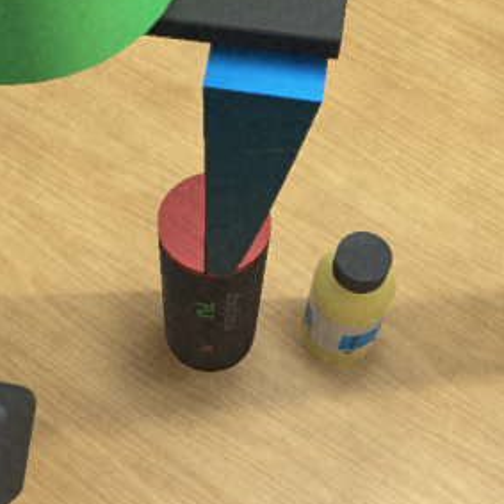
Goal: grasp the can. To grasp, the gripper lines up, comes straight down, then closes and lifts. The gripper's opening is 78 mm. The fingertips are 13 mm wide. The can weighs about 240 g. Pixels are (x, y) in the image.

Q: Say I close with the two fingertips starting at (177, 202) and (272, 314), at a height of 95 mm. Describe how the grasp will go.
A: It's held firmly, and lifts cleanly.
